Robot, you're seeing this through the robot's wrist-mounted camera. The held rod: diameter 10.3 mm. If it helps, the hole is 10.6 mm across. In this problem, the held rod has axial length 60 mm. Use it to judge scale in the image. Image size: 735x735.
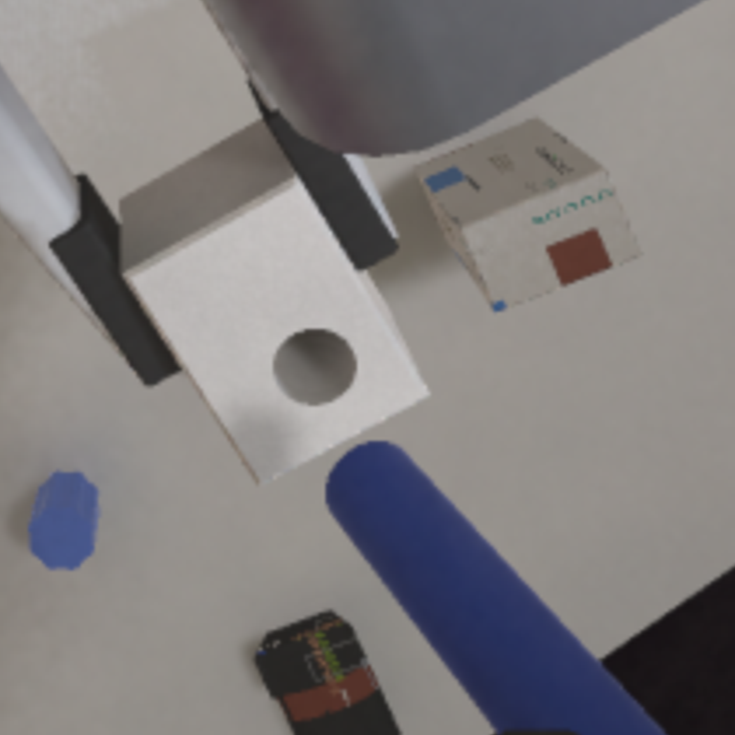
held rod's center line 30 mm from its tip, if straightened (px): (438, 684)
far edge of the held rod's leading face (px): (381, 523)
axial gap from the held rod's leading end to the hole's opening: 2.63 cm

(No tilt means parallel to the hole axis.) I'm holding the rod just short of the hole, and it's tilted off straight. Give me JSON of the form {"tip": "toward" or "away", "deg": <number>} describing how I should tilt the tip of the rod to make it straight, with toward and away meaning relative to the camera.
{"tip": "away", "deg": 6}
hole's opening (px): (314, 367)
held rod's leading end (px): (369, 484)
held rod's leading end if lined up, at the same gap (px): (352, 483)

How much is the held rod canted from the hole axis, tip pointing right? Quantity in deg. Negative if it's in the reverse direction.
-15

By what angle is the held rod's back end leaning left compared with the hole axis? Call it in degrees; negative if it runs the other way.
-15
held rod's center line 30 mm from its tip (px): (533, 680)
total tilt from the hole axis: 16°
